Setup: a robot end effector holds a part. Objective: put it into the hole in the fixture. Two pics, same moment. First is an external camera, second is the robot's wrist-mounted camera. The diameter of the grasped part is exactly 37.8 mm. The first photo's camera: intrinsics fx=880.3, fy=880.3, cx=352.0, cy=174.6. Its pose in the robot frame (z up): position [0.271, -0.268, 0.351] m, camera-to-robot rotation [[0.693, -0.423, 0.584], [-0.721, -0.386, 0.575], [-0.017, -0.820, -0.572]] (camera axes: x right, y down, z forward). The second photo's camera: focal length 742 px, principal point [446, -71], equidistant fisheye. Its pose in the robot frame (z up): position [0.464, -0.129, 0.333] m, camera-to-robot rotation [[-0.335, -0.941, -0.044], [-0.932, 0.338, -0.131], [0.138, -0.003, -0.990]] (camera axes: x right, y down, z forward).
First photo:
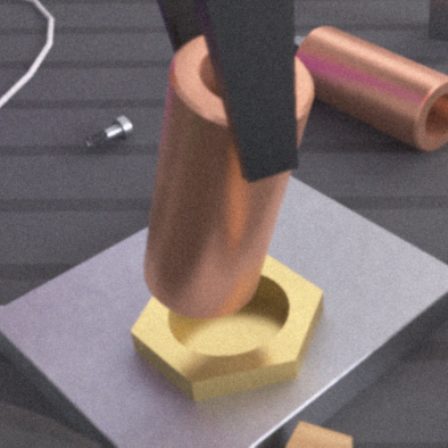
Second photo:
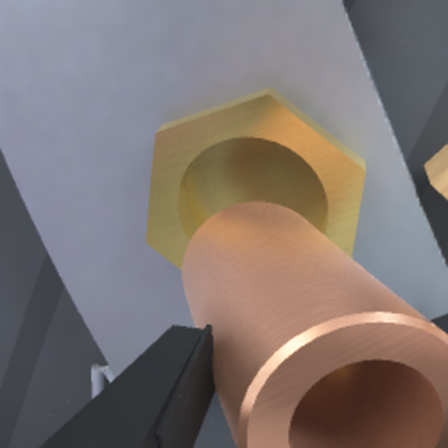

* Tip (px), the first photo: [201, 270]
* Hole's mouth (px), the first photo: [229, 310]
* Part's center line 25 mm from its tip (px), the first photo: [212, 222]
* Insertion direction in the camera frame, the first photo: [0.02, 0.82, 0.57]
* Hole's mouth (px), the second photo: [252, 209]
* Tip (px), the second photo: [257, 273]
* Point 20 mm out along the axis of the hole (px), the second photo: [243, 237]
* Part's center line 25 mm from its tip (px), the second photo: [278, 305]
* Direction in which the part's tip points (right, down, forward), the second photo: [-0.42, 0.15, 0.90]
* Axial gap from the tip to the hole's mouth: 24 mm
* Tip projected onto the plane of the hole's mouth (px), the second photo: [266, 236]
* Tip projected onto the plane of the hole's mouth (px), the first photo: [210, 324]

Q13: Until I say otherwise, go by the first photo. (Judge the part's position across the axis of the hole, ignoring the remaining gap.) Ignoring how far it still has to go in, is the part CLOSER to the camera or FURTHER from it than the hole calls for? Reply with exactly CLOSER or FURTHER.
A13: CLOSER

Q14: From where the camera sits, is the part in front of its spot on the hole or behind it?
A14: in front

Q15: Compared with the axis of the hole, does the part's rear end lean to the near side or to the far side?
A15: Near side

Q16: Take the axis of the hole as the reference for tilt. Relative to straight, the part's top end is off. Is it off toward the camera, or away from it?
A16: toward
